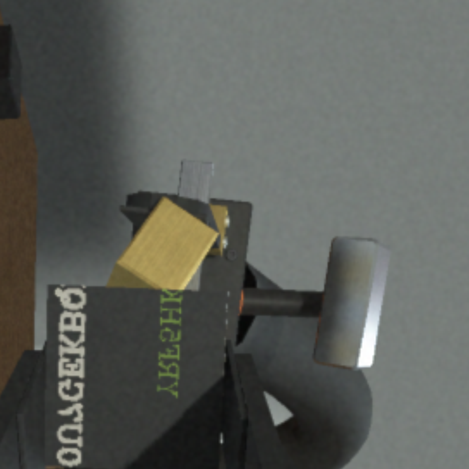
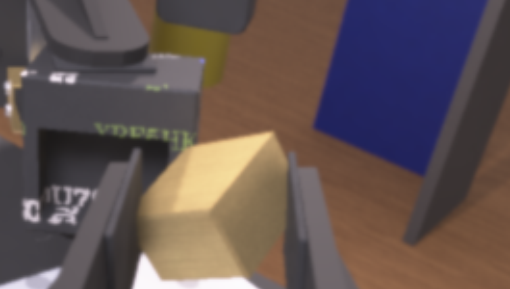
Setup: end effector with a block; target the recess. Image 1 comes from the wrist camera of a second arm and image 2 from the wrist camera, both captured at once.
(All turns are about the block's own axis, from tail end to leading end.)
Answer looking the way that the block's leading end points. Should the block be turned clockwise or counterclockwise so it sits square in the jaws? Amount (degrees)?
clockwise, 30°
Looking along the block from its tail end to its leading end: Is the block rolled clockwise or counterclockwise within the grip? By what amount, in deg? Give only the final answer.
counterclockwise, 30°
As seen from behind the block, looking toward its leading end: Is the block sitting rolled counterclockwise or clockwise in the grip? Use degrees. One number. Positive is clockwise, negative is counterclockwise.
-30
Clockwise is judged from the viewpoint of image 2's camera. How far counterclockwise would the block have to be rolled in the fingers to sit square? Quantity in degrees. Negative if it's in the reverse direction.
-30
